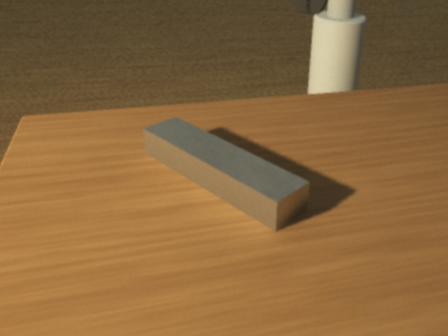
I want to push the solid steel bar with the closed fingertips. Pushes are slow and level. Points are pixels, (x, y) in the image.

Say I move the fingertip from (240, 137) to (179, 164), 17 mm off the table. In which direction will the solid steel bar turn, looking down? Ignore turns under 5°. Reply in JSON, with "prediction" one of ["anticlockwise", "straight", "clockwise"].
{"prediction": "anticlockwise"}
